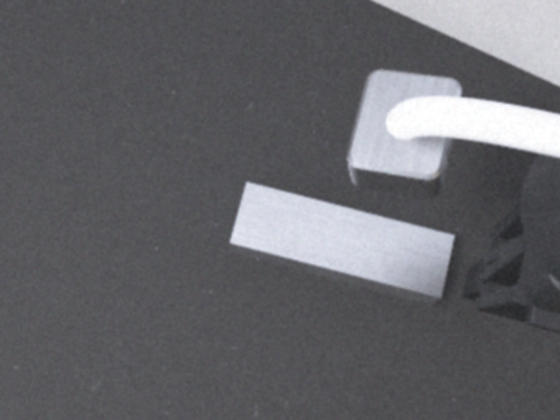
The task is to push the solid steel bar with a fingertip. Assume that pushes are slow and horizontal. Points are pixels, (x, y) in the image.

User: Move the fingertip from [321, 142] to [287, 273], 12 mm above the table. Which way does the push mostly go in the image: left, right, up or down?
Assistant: down

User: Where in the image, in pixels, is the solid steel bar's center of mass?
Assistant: [339, 243]

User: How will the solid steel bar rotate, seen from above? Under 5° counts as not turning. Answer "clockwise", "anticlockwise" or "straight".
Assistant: anticlockwise
